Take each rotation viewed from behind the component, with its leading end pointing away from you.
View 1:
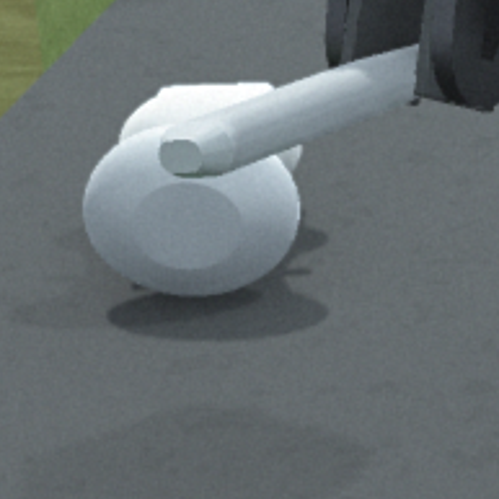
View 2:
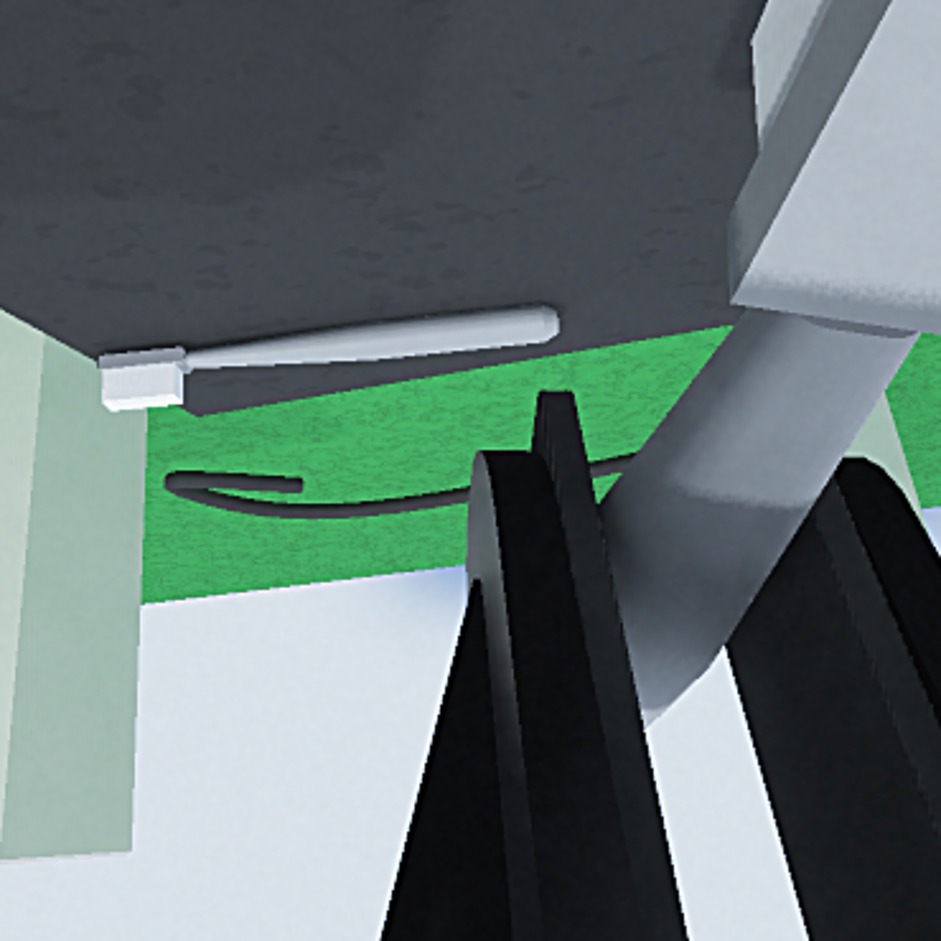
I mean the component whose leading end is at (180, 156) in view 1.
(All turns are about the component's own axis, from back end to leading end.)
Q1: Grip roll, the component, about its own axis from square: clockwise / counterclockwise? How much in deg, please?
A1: clockwise, 9.0°
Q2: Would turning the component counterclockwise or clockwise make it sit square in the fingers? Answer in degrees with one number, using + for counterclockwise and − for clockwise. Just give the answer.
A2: +9.0
